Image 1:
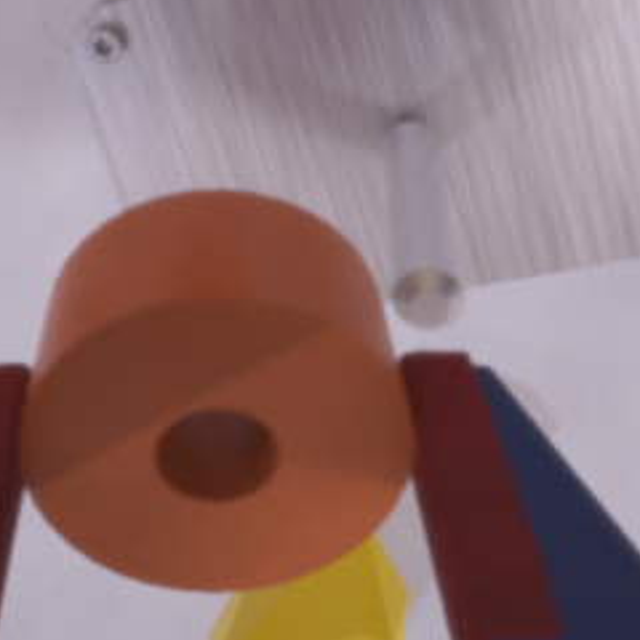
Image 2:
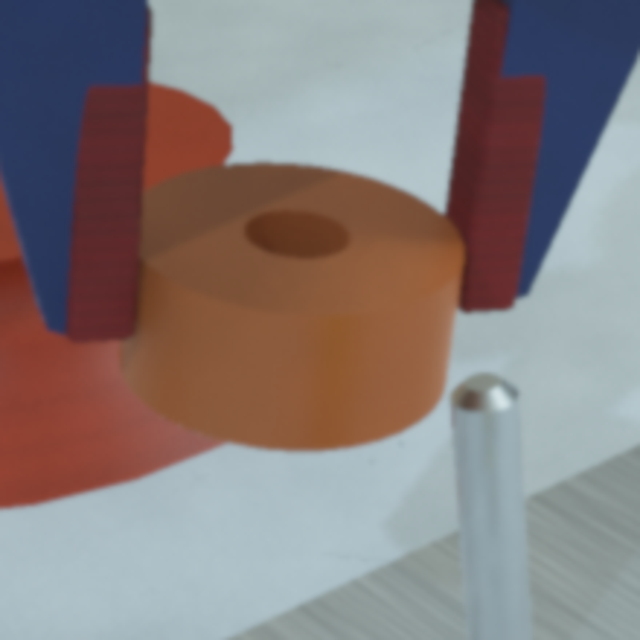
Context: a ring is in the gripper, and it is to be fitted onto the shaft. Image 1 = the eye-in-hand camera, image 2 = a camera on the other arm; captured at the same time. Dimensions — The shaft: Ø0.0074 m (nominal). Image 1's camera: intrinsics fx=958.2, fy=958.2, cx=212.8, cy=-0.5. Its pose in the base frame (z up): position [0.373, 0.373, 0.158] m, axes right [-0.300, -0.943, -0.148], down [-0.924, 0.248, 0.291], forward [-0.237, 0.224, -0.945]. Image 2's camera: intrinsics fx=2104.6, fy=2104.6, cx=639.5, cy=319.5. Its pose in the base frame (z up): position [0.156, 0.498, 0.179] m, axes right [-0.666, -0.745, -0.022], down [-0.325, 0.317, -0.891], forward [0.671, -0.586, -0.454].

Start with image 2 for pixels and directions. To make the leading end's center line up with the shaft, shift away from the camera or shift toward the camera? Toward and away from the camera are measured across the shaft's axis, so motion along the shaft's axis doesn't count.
away
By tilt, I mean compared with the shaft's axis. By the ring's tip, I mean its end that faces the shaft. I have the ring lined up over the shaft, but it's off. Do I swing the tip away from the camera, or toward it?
Toward the camera.
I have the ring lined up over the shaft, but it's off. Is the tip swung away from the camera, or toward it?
Away from the camera.
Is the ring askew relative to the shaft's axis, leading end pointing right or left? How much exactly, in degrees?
10° left
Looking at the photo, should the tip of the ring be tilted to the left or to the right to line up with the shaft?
To the right.
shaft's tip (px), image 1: [429, 309]
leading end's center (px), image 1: [214, 330]
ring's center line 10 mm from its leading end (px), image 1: [216, 409]
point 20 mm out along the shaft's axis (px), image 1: [445, 455]
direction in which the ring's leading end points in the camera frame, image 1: [-0.01, -0.38, 0.93]
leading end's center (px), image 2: [284, 365]
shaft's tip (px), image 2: [483, 381]
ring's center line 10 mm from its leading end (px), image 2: [293, 279]
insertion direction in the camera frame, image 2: [0.02, 0.89, 0.45]
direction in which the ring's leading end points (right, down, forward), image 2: [-0.16, 0.87, 0.46]
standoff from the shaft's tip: 6.8 mm
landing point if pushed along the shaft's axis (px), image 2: [291, 424]
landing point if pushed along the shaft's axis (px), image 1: [224, 289]
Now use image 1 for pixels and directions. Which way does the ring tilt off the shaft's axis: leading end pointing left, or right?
left
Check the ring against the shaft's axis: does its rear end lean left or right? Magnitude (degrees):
9° right
